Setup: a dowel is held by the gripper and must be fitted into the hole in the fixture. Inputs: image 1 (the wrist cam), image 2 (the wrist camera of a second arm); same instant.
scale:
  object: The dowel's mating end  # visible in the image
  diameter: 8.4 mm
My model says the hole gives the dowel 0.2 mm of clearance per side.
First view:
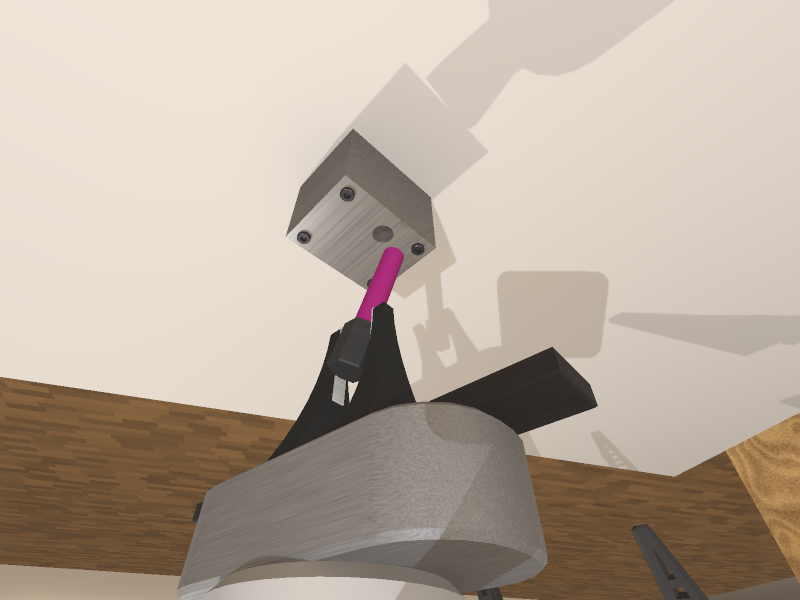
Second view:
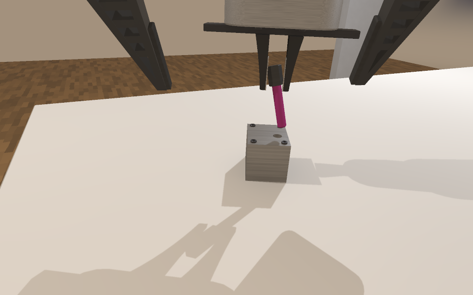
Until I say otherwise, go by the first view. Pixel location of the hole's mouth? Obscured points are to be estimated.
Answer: [382, 234]
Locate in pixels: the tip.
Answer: [394, 253]
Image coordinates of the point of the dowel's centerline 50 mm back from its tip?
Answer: [353, 354]
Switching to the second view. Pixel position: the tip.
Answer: [282, 127]
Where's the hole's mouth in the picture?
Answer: [277, 136]
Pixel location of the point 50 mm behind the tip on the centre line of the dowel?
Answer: [274, 73]
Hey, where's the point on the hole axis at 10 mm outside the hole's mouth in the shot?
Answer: [278, 126]
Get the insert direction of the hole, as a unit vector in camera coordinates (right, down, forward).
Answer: [-0.04, 0.89, 0.45]
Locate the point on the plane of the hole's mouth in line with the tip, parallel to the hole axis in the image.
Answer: [280, 137]
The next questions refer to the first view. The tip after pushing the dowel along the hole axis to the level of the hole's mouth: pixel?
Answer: [394, 235]
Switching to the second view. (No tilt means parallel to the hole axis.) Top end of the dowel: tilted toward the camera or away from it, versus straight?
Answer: Away
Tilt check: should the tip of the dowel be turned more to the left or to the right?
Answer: left
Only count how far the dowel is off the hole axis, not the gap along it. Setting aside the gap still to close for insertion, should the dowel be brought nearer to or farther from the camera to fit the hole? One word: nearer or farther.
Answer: farther
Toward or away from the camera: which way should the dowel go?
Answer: Away from the camera
